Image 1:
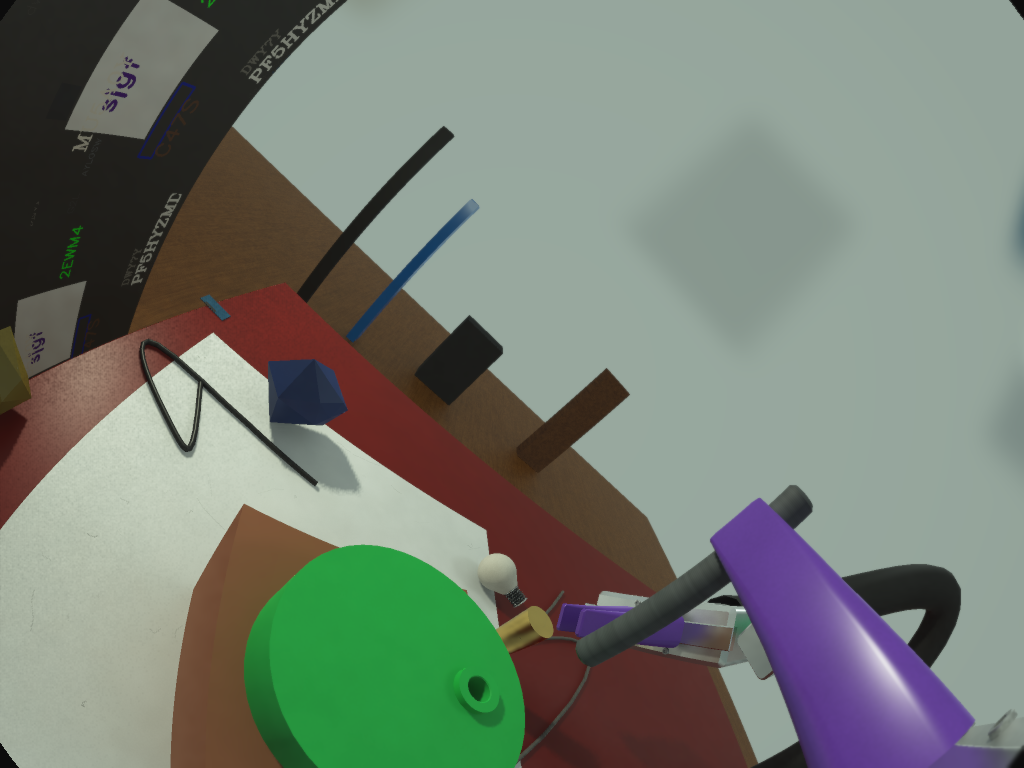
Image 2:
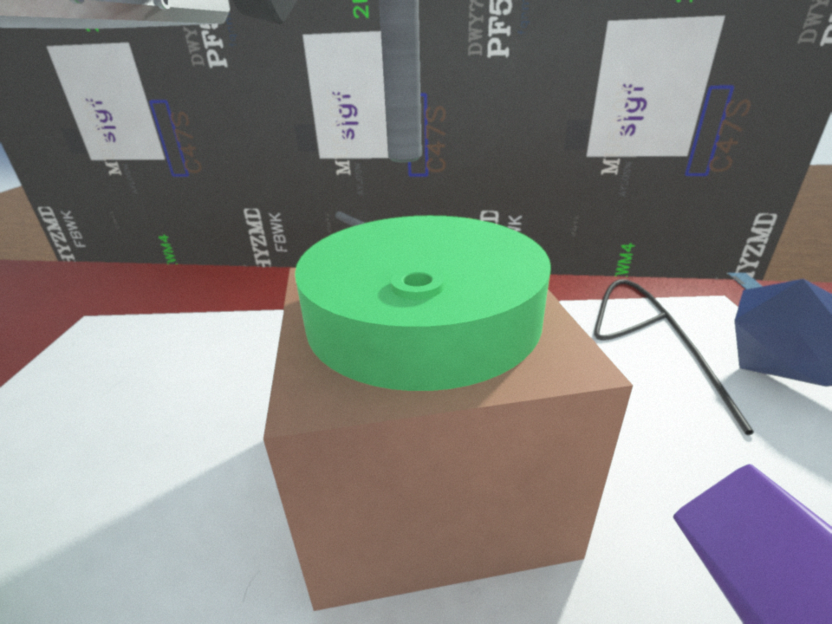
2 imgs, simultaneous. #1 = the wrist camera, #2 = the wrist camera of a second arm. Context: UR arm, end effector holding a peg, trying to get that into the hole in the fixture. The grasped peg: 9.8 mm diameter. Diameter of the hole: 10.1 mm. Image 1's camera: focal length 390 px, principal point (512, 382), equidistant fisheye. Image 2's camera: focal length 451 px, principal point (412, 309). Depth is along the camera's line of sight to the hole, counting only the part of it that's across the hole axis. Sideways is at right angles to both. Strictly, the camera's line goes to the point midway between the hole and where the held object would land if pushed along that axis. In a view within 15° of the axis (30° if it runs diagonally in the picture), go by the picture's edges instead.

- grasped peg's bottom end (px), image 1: (583, 654)
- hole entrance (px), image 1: (480, 688)
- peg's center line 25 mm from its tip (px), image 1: (654, 613)
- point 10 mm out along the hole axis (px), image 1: (500, 680)
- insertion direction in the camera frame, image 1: [-0.72, 0.66, 0.22]
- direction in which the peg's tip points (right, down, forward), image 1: [-0.71, 0.67, 0.22]
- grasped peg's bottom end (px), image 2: (404, 159)
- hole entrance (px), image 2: (417, 279)
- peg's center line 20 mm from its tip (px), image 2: (401, 82)
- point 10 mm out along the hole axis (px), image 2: (416, 252)
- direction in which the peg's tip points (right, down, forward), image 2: [0.03, 0.86, 0.51]
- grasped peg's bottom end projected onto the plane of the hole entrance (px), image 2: (410, 283)
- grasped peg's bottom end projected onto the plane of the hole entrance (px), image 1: (487, 696)

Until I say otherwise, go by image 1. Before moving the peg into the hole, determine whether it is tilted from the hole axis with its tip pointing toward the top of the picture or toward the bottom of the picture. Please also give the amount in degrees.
0 degrees

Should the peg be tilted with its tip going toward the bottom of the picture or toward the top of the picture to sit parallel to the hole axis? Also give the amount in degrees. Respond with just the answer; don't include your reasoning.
0 degrees

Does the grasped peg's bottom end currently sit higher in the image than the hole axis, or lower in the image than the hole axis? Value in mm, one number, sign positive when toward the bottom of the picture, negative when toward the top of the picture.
3.6

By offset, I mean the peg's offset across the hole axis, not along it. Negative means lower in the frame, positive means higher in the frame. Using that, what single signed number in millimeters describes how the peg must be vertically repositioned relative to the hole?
+3.6 mm
